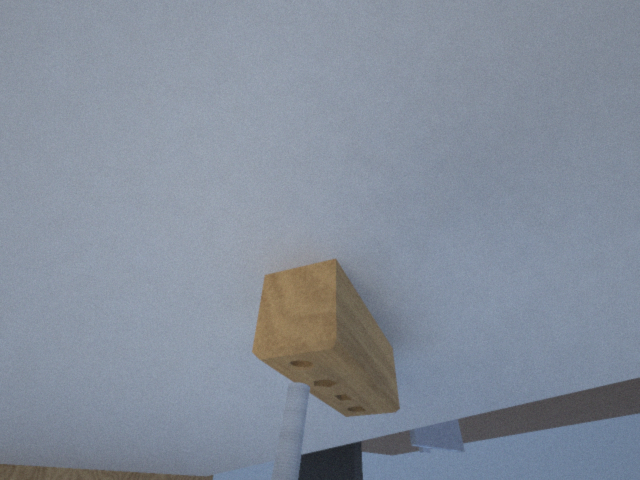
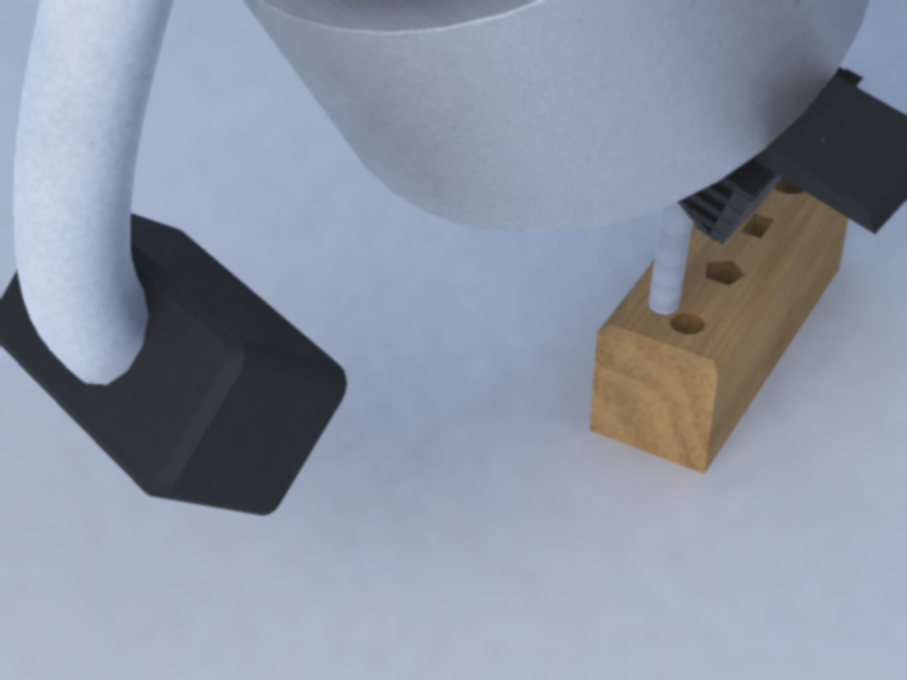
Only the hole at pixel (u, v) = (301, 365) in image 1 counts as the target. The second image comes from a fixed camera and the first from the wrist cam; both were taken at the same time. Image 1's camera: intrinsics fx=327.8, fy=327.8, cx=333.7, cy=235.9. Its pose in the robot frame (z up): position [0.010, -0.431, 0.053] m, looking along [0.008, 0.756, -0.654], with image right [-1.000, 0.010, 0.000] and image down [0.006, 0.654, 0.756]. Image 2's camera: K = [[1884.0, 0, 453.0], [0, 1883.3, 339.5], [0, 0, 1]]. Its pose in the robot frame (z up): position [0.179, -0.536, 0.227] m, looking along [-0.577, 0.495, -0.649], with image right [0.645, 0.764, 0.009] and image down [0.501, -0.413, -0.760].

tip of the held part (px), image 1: (298, 386)
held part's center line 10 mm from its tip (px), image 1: (291, 437)
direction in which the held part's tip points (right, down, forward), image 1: [0.09, -0.72, 0.68]
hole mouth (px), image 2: (688, 321)
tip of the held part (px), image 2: (663, 303)
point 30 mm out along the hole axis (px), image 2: (705, 175)
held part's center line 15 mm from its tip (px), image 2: (674, 236)
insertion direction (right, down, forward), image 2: [-0.01, 0.76, 0.65]
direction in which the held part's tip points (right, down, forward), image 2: [-0.03, 0.70, 0.72]
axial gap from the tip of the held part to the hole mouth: 0.0068 m
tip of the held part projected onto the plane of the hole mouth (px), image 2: (660, 335)
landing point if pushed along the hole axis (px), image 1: (300, 356)

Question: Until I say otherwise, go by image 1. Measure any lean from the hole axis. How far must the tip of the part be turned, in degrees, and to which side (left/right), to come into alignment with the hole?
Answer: 5 degrees, left

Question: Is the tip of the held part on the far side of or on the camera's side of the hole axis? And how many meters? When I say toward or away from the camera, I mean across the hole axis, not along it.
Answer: 0.0061 m to the camera's side

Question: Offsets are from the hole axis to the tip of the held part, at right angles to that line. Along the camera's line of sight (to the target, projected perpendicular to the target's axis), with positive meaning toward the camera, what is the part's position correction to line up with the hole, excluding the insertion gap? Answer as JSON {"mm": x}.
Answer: {"mm": -6.1}

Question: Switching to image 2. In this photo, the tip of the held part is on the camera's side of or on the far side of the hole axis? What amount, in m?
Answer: 0.0043 m to the camera's side

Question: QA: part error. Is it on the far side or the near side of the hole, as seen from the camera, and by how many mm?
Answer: Near side, 4.3 mm
